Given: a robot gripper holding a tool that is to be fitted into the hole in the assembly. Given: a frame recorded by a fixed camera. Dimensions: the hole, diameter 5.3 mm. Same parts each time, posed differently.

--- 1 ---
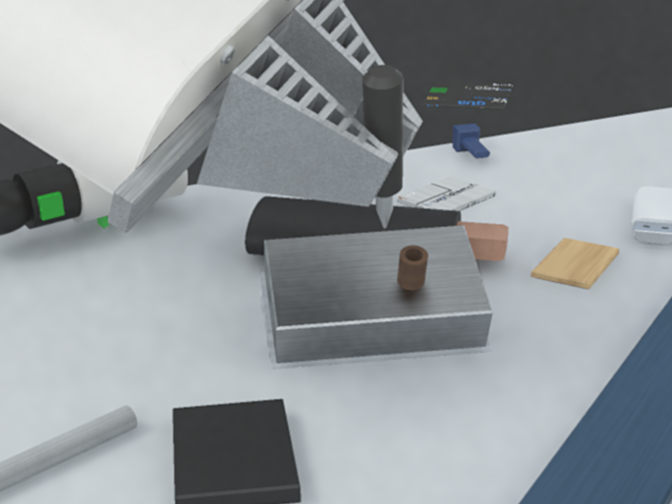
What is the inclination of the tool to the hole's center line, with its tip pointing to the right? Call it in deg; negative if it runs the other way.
4

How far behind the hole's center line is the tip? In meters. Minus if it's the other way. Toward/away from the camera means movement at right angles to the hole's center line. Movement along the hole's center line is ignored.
0.0034

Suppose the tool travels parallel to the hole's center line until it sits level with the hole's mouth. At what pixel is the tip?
[383, 244]

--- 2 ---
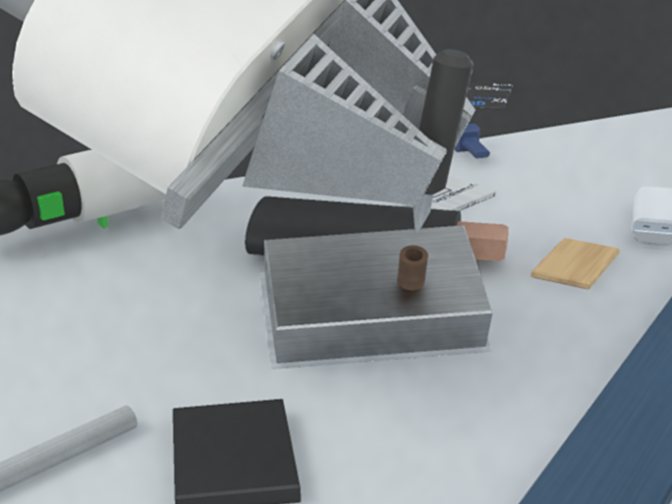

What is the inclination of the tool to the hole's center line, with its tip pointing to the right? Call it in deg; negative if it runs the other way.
-5

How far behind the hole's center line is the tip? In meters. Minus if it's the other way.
-0.0017

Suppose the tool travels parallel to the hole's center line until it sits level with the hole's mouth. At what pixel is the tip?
[413, 259]

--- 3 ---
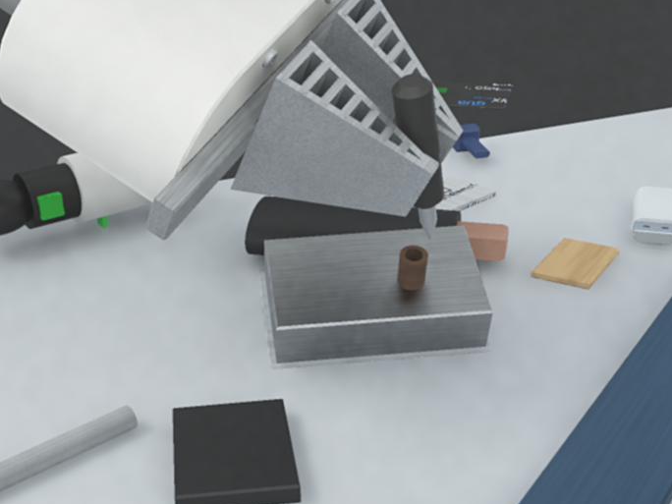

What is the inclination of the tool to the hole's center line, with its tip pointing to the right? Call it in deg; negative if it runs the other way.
11

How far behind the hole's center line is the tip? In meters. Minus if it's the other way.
-0.0012

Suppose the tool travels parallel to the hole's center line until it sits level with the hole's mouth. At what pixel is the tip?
[428, 259]

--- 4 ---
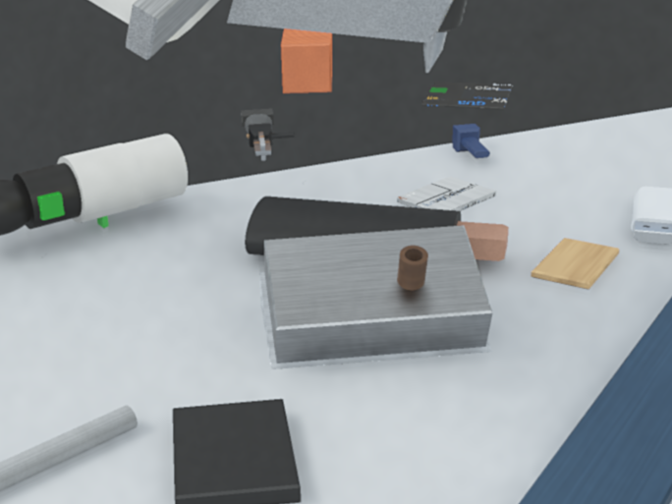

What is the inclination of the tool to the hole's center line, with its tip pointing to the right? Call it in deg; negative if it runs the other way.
-6

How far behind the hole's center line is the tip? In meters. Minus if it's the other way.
0.0007

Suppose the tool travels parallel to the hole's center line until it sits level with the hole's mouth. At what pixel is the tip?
[407, 252]

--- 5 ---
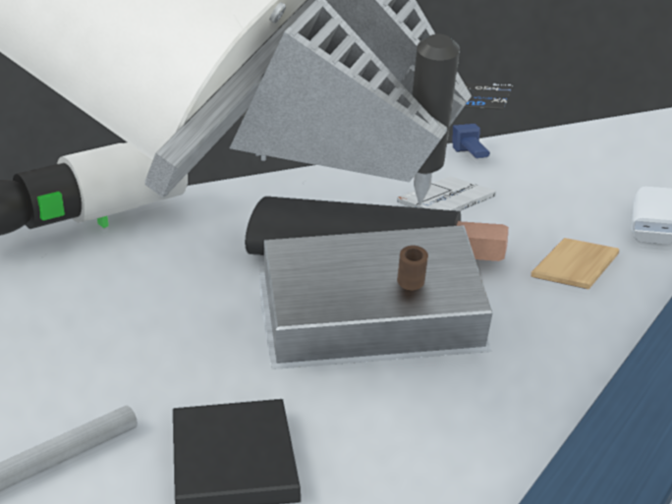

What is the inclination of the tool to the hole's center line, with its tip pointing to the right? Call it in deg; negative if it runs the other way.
0

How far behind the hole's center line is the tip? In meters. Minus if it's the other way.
0.0000

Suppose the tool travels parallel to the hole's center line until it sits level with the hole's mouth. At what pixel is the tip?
[413, 254]

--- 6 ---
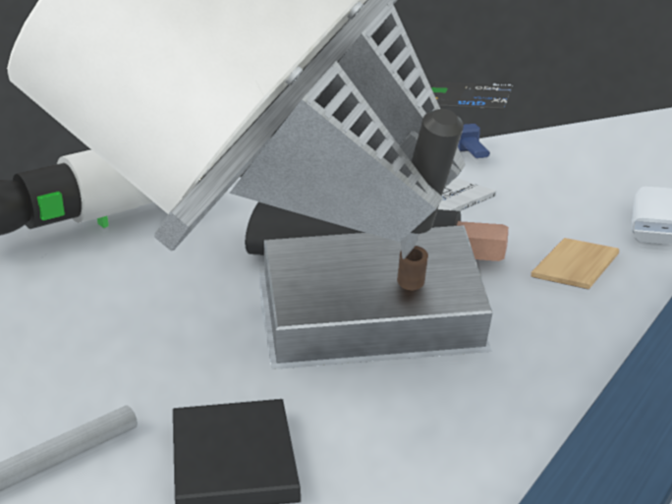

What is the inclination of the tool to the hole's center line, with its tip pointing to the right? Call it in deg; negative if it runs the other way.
-7

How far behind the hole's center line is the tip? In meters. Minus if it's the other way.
-0.0031

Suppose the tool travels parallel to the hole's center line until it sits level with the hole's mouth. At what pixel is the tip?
[403, 261]

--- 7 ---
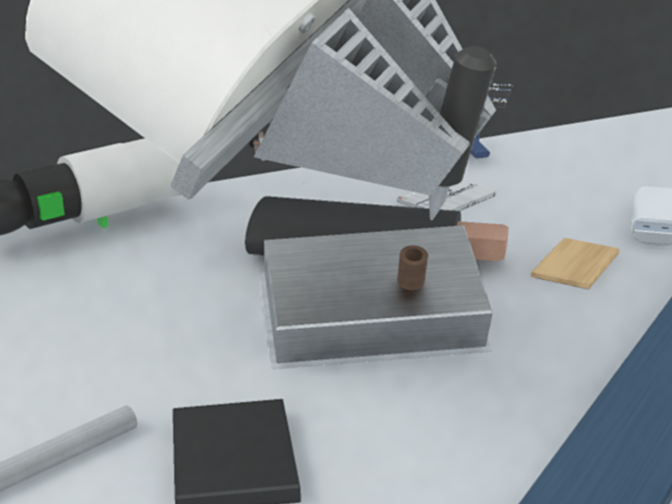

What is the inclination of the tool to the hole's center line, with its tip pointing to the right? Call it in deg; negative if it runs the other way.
-7

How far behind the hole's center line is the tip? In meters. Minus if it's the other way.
-0.0009

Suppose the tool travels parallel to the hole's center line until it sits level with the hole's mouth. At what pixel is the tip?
[426, 258]

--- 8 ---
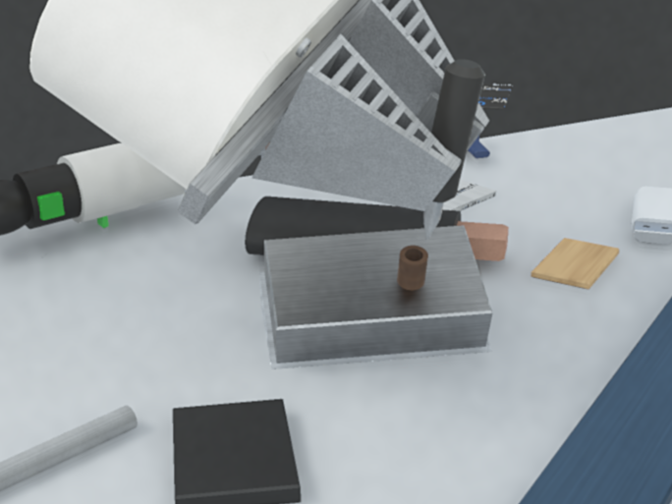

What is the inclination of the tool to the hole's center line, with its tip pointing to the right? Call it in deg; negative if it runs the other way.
-5

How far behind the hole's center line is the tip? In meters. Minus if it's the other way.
-0.0009

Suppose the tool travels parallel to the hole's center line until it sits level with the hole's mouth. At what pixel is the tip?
[424, 258]
